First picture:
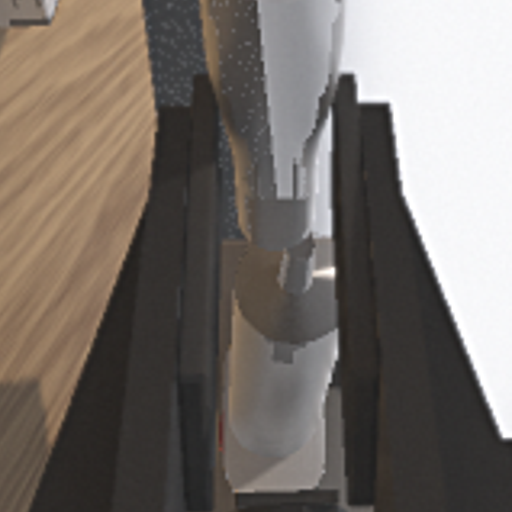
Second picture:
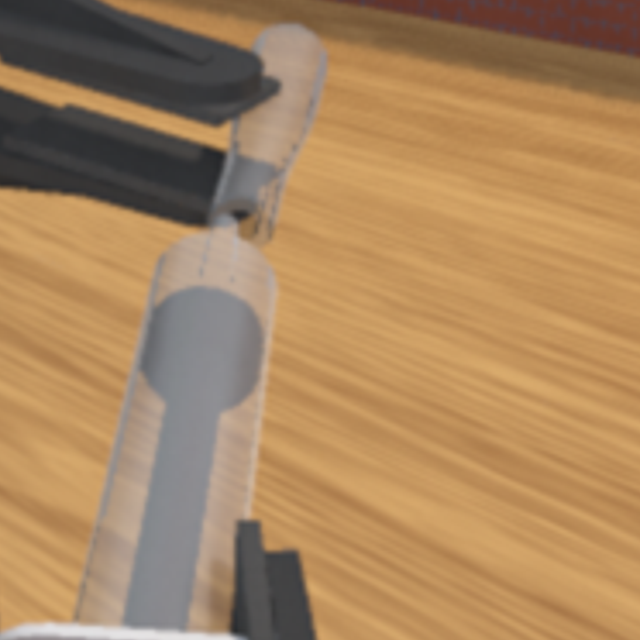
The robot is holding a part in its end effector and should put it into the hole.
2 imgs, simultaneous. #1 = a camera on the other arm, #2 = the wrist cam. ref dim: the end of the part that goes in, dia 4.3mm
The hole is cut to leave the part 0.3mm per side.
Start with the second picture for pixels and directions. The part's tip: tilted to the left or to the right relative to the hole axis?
left
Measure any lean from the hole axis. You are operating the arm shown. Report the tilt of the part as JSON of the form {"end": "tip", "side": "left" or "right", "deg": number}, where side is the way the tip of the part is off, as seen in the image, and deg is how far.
{"end": "tip", "side": "left", "deg": 3.4}
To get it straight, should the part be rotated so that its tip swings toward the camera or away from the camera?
Away from the camera
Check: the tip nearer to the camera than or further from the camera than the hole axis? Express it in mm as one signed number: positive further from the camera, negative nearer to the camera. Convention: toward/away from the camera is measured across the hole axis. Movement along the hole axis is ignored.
-2
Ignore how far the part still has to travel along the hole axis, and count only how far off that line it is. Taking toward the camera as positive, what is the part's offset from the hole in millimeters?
2 mm
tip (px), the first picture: [300, 246]
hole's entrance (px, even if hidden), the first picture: [276, 216]
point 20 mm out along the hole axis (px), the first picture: [277, 275]
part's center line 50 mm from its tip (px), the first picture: [283, 352]
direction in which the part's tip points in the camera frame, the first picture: [0.12, -0.41, -0.90]
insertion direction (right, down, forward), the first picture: [0.08, -0.46, -0.89]
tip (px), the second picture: [225, 226]
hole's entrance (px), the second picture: [240, 226]
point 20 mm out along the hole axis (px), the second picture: [221, 295]
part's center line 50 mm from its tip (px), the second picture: [186, 446]
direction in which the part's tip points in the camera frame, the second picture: [0.07, -0.62, 0.78]
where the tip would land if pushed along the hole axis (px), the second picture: [231, 206]
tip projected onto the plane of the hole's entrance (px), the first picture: [301, 226]
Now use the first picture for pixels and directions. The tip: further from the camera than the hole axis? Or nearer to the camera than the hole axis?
nearer
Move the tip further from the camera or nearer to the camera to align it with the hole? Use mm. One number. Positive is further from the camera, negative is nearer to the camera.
+1
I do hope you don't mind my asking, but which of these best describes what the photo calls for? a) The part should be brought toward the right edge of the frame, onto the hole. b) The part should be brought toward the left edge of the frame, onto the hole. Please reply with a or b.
b
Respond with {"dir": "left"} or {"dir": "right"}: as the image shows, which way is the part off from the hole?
{"dir": "right"}
